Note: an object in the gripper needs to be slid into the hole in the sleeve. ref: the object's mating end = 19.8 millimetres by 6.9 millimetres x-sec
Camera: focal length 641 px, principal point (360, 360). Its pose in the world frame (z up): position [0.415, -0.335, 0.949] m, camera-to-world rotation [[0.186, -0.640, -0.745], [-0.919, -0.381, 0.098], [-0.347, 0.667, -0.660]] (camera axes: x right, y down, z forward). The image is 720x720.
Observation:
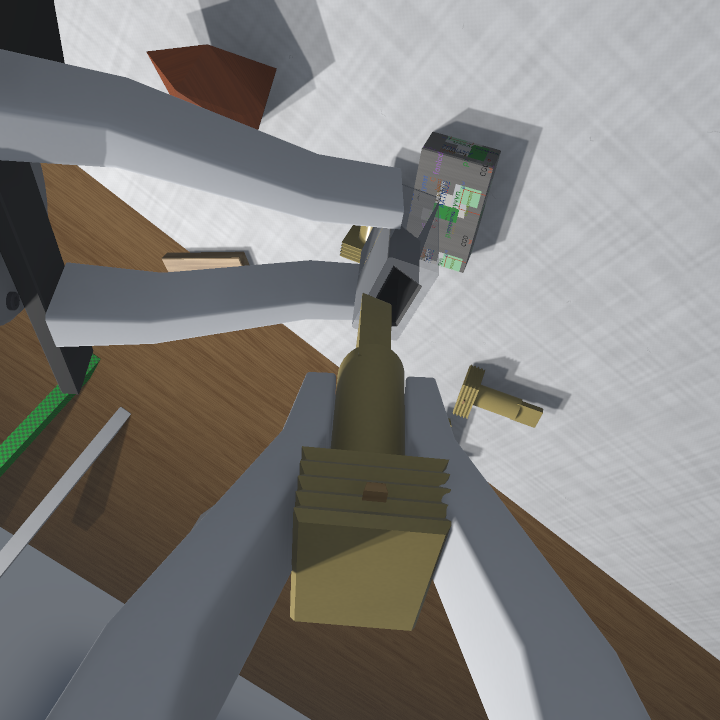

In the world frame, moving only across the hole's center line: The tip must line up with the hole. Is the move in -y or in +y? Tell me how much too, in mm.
-y, 4.5 mm

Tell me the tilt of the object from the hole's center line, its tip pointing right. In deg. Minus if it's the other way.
-2

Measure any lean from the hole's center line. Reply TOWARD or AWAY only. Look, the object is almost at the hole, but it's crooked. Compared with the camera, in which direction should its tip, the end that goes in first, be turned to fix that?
TOWARD

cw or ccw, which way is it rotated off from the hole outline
ccw

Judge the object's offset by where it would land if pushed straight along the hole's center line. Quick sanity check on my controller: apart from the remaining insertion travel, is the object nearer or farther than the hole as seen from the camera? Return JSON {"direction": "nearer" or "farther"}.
{"direction": "nearer"}

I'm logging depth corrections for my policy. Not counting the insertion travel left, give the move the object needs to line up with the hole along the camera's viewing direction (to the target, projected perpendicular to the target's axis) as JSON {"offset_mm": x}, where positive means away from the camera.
{"offset_mm": 3.3}

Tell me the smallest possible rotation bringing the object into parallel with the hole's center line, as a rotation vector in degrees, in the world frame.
[-1, -6, -2]
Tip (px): (373, 325)
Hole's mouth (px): (392, 301)
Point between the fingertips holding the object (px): (369, 410)
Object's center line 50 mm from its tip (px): (364, 508)
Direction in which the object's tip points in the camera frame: [0.04, -0.70, 0.71]
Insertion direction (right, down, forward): [0.09, -0.76, 0.64]
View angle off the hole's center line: 45°
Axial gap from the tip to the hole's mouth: 11.6 mm
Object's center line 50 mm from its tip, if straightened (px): (353, 520)
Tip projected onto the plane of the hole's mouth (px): (376, 291)
